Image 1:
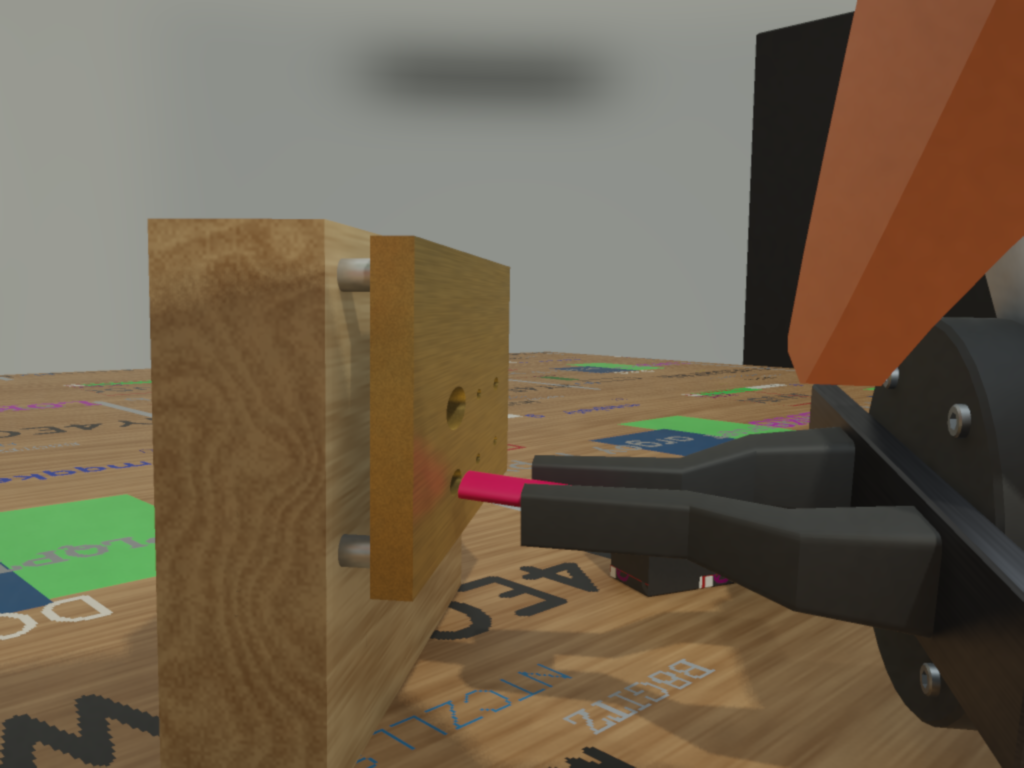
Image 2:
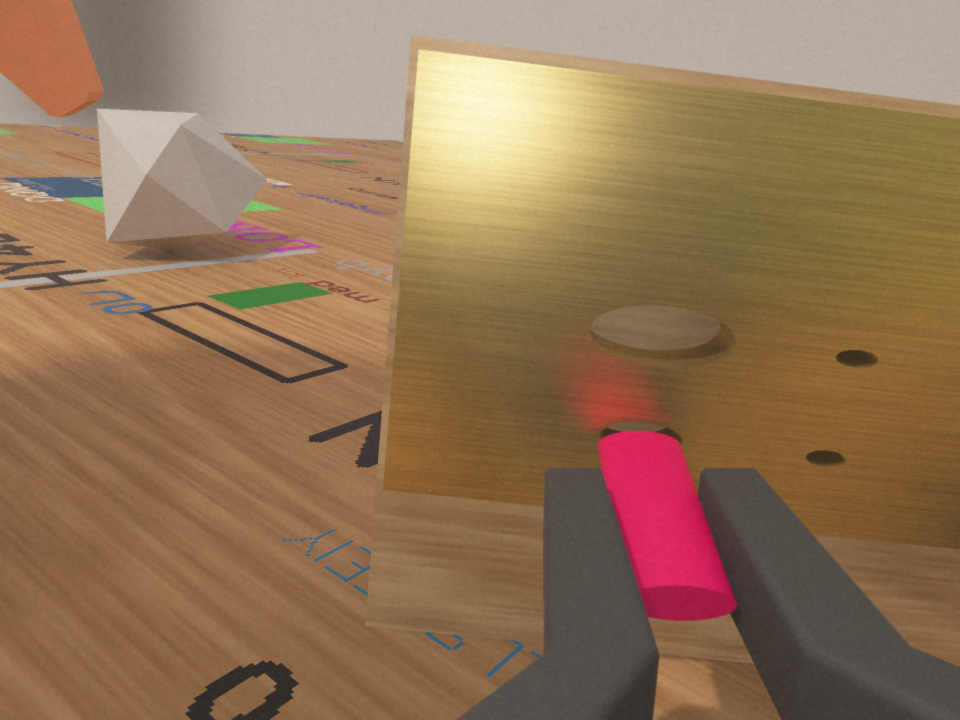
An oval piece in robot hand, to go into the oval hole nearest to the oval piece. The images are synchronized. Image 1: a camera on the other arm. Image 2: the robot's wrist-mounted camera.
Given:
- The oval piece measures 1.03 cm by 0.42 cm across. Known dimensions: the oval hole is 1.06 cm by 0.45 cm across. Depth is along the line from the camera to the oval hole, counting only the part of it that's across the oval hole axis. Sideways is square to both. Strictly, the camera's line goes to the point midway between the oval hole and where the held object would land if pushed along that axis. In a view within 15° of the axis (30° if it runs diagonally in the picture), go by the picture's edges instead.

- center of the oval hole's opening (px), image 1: (455, 482)
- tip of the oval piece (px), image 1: (464, 484)
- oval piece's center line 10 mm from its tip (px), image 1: (518, 492)
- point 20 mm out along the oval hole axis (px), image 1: (564, 486)
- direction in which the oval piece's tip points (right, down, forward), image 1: [-0.98, -0.12, 0.17]
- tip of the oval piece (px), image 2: (639, 445)
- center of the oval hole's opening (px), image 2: (641, 438)
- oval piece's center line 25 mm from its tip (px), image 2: (674, 583)
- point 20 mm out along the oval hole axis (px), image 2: (681, 524)
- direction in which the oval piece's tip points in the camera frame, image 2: [0.06, -0.42, 0.91]
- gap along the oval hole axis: 0.2 cm
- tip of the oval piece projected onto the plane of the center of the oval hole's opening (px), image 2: (636, 439)
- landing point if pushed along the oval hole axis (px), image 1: (455, 483)

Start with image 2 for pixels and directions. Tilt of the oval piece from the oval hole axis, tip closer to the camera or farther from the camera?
closer

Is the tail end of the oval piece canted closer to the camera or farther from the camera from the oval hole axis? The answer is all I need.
farther

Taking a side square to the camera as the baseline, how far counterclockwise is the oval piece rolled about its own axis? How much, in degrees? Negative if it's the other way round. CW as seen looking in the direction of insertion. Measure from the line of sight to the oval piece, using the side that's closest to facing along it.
-16.9

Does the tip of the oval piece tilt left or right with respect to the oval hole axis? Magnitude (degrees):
right, 5.3°

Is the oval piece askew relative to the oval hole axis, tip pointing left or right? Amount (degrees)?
right, 5.3°

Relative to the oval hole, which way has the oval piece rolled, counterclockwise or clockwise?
counterclockwise

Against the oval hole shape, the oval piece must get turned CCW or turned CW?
CW
